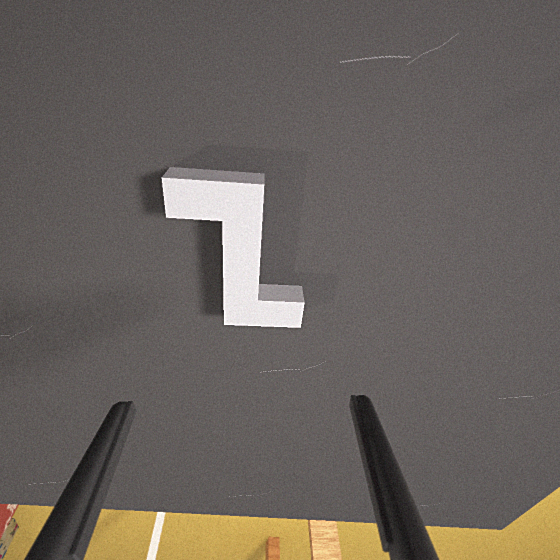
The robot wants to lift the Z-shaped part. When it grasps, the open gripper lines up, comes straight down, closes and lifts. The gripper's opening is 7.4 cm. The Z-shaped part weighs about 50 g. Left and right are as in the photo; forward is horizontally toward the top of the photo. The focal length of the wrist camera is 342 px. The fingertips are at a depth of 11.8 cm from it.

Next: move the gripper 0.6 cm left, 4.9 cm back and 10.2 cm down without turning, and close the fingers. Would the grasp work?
No.

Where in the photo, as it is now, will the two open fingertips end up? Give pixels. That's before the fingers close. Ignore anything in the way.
[191, 319] and [301, 317]

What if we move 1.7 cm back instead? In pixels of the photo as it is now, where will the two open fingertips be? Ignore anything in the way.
[146, 433] and [344, 427]

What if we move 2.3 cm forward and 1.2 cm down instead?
[130, 332] and [350, 327]

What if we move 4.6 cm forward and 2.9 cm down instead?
[130, 244] and [347, 241]

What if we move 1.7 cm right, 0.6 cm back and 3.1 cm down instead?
[201, 349] and [372, 345]
